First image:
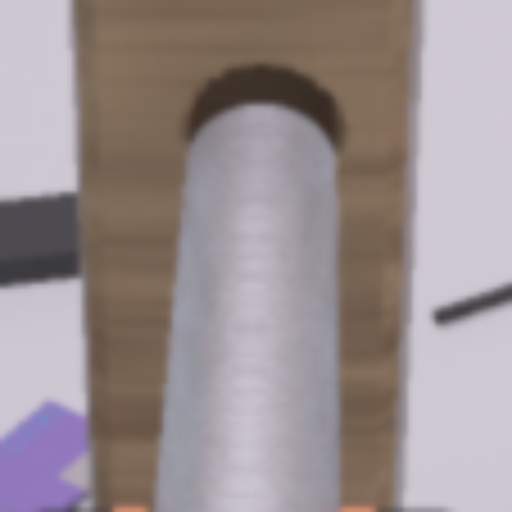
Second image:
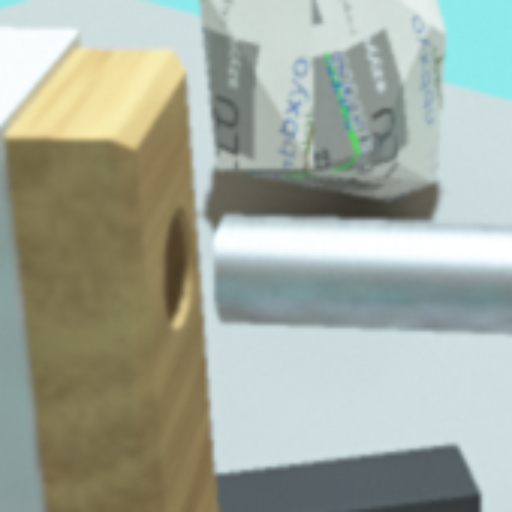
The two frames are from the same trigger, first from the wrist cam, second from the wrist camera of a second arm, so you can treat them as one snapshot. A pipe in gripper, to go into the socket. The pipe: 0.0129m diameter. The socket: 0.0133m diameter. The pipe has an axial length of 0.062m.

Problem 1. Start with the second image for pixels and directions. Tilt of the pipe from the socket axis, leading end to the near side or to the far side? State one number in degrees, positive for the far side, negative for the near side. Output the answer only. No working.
0

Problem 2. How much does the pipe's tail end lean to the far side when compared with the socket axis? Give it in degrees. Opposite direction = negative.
0

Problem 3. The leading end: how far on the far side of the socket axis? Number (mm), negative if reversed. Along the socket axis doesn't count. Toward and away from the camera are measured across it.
0
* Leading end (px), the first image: (261, 169)
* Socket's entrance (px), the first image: (262, 134)
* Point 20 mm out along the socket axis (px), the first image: (258, 265)
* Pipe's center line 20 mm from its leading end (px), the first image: (255, 308)
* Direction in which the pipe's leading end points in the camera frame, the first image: [0.03, -0.47, 0.88]
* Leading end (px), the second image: (225, 269)
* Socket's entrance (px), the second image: (178, 267)
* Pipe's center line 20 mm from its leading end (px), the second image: (390, 275)
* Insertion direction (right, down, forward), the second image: [-0.99, -0.03, 0.16]
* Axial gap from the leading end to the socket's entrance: 6 mm
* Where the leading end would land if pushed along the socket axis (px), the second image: (178, 267)
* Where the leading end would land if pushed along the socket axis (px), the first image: (262, 134)
